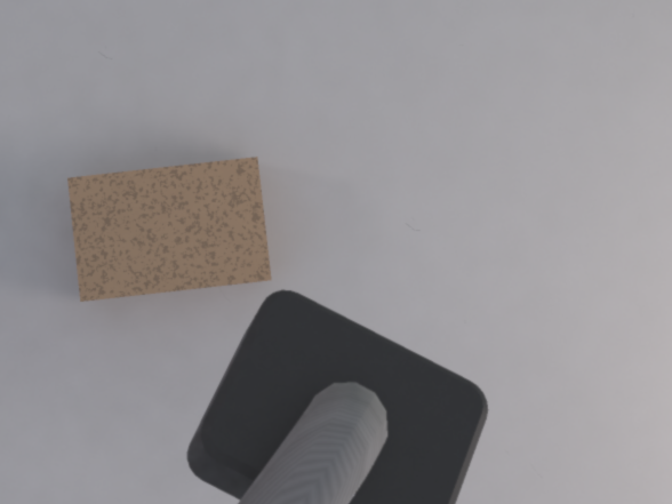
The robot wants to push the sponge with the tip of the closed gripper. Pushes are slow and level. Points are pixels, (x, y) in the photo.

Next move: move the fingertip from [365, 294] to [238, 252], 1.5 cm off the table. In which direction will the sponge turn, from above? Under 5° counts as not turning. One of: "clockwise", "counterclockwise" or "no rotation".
no rotation
